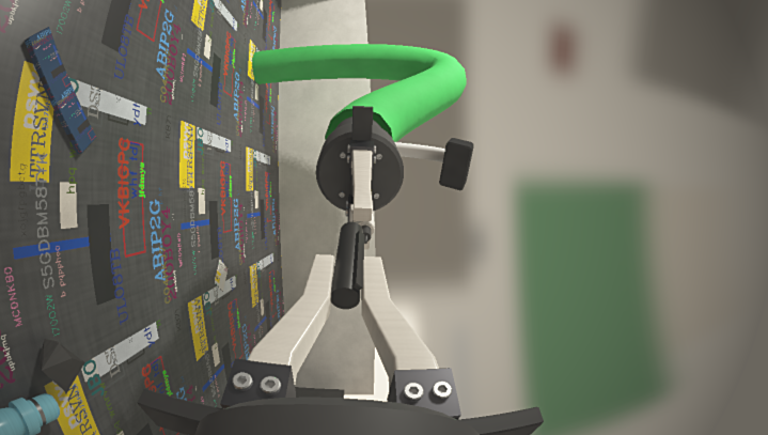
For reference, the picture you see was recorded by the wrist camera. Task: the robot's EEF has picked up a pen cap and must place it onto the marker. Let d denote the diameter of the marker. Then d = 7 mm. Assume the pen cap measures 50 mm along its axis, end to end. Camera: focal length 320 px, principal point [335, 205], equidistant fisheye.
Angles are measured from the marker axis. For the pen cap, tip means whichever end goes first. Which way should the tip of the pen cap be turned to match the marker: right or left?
Left
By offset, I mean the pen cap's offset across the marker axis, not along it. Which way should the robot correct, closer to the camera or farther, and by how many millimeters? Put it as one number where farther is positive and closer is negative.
+9 mm
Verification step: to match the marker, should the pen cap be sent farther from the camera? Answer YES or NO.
YES
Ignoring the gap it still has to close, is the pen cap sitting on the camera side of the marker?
Yes
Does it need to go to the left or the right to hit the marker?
right
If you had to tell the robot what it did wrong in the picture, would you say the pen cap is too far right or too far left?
I'd say it's too far left.
